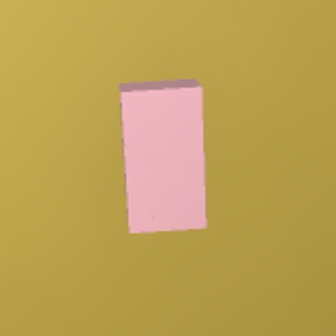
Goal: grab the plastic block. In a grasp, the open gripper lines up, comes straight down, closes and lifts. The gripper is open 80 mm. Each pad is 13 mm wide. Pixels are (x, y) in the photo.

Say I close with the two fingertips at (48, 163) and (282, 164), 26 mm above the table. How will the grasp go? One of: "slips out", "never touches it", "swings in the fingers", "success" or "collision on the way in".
never touches it
